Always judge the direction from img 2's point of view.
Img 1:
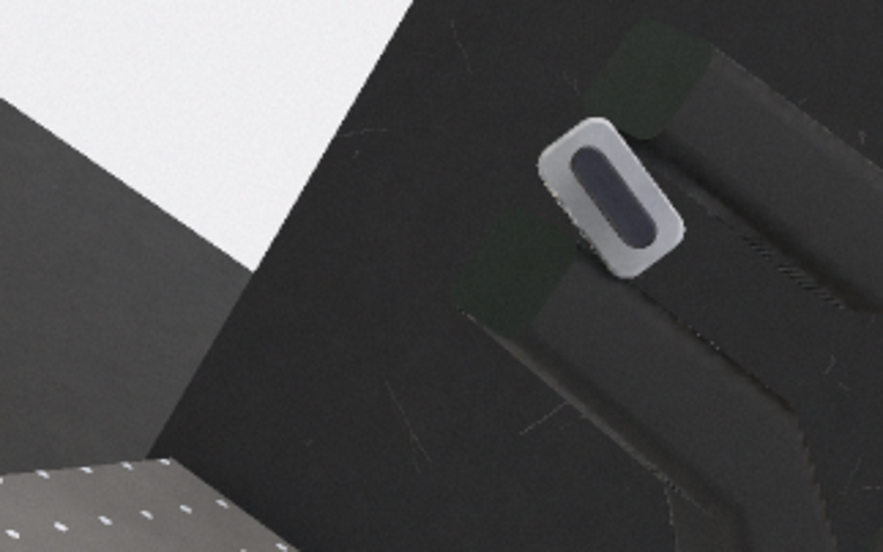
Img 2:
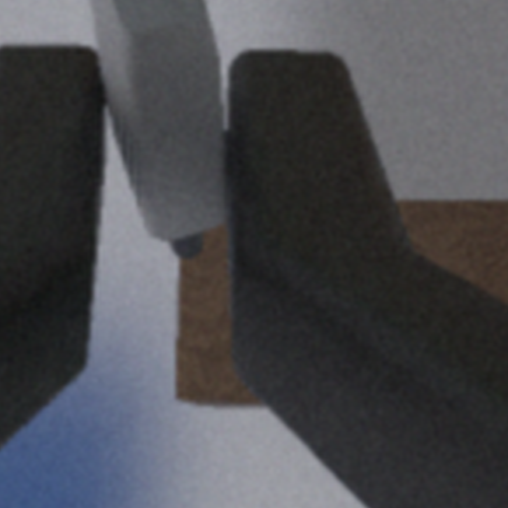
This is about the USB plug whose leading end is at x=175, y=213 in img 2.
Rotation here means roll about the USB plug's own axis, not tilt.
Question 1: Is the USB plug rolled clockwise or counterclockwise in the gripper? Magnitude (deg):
19 degrees counterclockwise
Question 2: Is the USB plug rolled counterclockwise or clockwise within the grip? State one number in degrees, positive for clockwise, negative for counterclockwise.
-19
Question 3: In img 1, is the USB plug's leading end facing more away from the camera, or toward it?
toward
